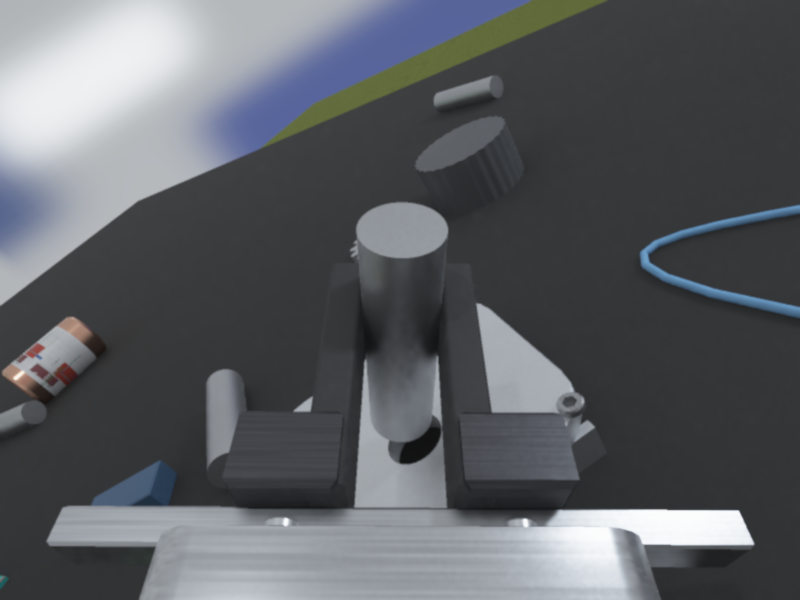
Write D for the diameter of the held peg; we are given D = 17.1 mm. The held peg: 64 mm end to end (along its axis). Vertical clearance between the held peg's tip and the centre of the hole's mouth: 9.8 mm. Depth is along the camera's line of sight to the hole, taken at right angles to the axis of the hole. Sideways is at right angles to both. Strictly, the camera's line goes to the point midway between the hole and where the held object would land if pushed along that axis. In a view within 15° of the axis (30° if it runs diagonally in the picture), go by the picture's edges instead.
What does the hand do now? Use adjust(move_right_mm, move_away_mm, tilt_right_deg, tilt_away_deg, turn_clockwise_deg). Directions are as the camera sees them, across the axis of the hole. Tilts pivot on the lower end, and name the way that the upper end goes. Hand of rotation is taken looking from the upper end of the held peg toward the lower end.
adjust(-1.1, 0.0, -19, 24, 0)
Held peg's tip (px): [401, 414]
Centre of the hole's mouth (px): [414, 437]
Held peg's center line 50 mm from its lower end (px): [401, 281]
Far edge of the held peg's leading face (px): [388, 391]
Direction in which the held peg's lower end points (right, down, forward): [0.00, 0.70, 0.71]
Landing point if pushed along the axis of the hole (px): [417, 435]
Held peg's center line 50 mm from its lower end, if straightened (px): [296, 279]
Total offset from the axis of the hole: 1.1 mm
